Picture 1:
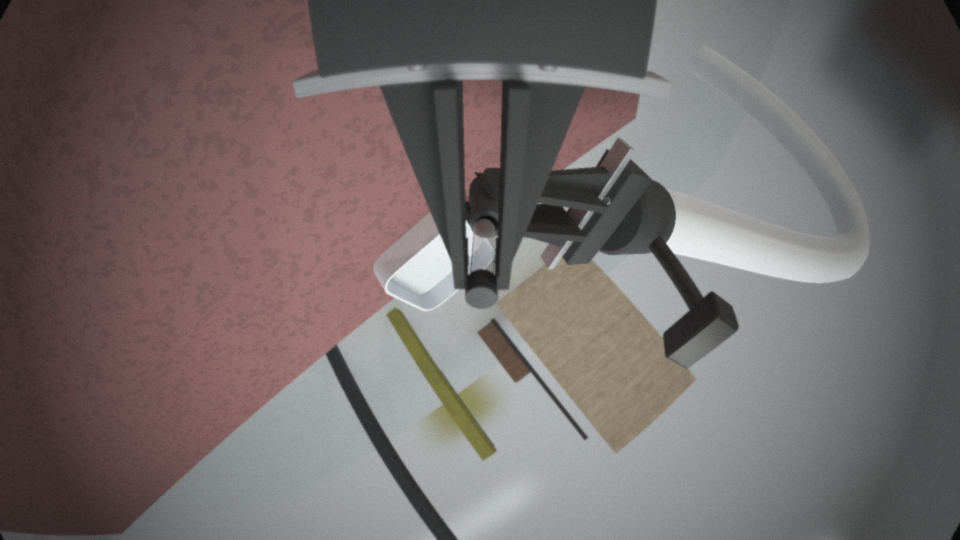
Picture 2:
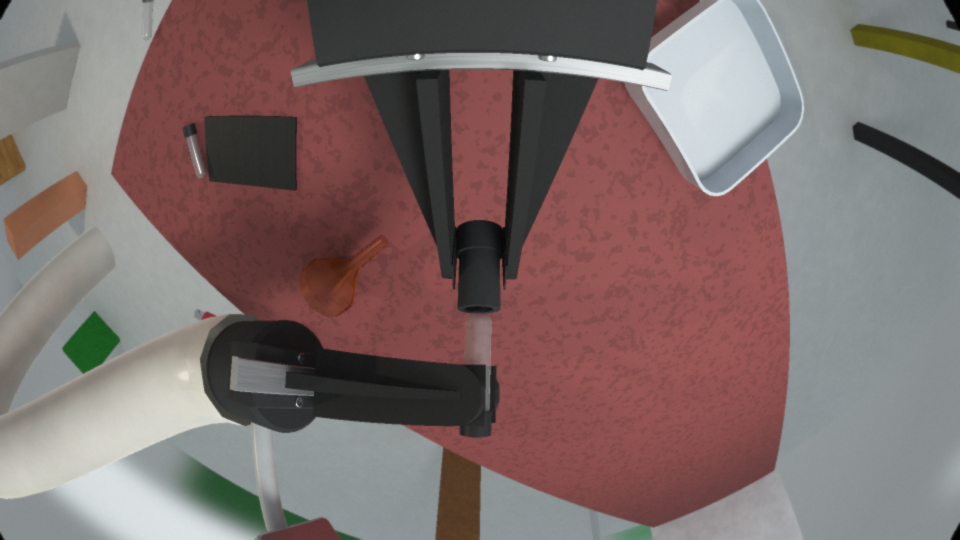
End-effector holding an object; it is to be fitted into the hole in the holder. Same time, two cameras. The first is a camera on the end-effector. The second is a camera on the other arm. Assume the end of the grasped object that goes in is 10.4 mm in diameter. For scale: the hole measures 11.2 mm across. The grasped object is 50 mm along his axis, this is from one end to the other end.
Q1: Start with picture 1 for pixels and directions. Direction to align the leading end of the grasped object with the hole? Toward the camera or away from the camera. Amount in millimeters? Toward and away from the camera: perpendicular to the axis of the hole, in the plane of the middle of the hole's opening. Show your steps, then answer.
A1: Picture 1: tip at (484, 224), hole at (487, 224)
Picture 2: tip at (478, 310), hole at (478, 309)
Let g be the gap along the axis, d the offset away from picture 1's camera, and s the offset to the right in picture 1
s ≈ -1.5 mm
In picture 1 it looks -0.4 mm out along the axis: 0.6 g + 0.8 d + 0.01 s = -0.4
In picture 2 it looks 0.5 mm out along the axis: 0.98 g - 0.08 d - 0.19 s = 0.5
Solving: g = 0.2 mm, d = -0.6 mm
Final answer: 0.6 mm away
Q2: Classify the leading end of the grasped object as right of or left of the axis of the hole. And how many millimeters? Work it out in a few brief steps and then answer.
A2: Tip at (484, 224), hole at (487, 224)
Gap along the axis ≈ 0.2 mm
Pushed straight in, it lands at (484, 223)
Its miss has a component of 2.9 px left
Scale that way ≈ 1.99 px/mm
Offset = 2.9 / 1.99 = 1.5 mm
Final answer: 1.5 mm left
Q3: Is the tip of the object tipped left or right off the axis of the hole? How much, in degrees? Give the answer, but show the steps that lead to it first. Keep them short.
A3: Tip at (484, 224)
50 mm back along its center line: (481, 298)
If it were straight, that would be at (484, 300)
The difference has a component of 3.2 px left
At about 2.55 px/mm, that's 3.2 / 2.55 = 1.3 mm
Its rear end leans asin(1.3 / 50) = 1° that way, so its tip points right
Final answer: 1° right
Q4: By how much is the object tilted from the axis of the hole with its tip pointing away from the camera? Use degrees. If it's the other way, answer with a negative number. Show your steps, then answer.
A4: If it were straight, the object would be seen about 37° from end-on
It's seen about 35° from end-on
Its rear end leans 37 - 35 = 2° toward the camera, so its tip points away from the camera
Final answer: +2
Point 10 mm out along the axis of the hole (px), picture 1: (487, 237)
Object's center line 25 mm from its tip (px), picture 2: (477, 372)
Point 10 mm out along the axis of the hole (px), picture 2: (478, 334)
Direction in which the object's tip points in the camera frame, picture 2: [0.03, -0.96, 0.27]
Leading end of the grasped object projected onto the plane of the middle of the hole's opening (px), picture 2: (478, 310)
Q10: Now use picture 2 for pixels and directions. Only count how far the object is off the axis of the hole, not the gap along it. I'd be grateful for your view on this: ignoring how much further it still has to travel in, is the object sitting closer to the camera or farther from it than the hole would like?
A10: farther
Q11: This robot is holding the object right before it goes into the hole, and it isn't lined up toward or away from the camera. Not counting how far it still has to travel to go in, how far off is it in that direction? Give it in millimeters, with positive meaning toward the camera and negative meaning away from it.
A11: -1.6 mm
